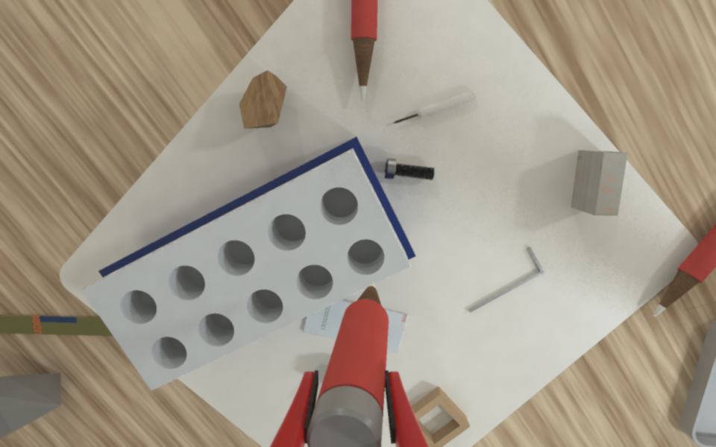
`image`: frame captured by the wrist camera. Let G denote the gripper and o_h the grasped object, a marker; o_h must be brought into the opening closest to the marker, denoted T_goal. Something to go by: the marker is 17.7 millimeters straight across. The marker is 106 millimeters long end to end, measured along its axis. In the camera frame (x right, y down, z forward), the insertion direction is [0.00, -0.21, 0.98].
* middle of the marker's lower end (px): [372, 283]
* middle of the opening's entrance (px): [365, 257]
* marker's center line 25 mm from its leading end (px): [368, 304]
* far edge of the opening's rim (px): [367, 274]
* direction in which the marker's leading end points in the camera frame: [0.10, -0.21, 0.97]
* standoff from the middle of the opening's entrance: 43.0 mm
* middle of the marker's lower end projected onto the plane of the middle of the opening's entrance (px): [370, 257]
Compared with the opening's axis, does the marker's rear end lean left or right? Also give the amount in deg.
5.7 degrees left
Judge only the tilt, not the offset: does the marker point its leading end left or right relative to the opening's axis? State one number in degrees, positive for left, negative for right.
-5.7
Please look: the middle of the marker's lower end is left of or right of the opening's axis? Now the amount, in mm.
2.5 mm right
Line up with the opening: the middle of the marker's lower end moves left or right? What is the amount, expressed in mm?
2.5 mm left
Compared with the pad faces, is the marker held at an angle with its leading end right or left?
right
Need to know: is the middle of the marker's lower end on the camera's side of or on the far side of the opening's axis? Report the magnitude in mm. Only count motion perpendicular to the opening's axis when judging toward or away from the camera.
0.3 mm to the far side
